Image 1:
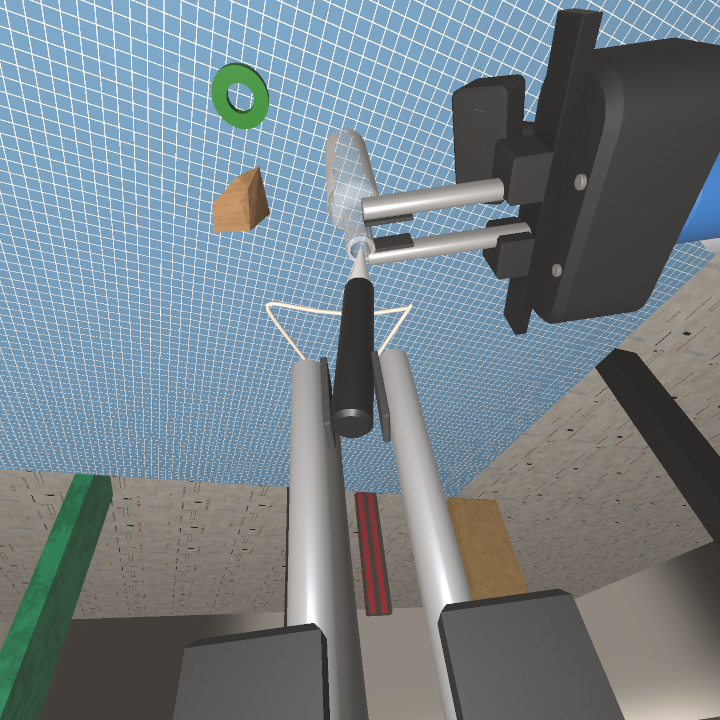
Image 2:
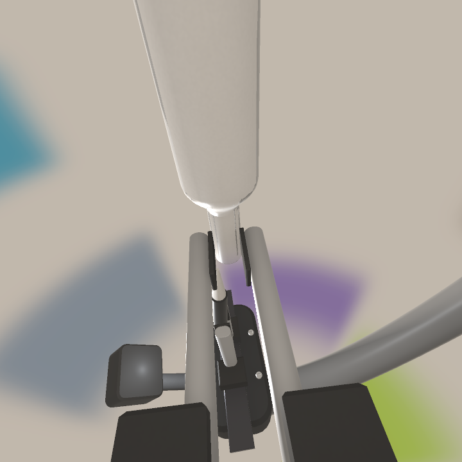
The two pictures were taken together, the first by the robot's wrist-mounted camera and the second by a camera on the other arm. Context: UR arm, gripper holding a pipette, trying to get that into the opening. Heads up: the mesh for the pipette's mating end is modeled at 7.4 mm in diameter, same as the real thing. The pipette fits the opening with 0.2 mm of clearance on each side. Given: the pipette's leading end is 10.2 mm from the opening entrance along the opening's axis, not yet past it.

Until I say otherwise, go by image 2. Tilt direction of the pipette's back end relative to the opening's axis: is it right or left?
left

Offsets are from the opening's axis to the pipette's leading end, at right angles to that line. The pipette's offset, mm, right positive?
-6 mm

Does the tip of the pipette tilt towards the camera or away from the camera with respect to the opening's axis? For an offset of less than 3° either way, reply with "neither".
towards

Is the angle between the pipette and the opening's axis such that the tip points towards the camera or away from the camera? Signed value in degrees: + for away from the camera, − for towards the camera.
-5.8
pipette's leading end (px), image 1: x=361, y=250
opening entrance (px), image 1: x=360, y=250
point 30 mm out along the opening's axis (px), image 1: x=368, y=297
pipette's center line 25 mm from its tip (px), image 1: x=359, y=288
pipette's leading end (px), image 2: x=217, y=269
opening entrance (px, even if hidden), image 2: x=228, y=253
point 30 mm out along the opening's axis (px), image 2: x=233, y=291
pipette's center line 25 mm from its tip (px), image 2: x=218, y=293
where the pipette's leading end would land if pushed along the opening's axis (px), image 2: x=214, y=255
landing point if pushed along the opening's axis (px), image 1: x=359, y=236
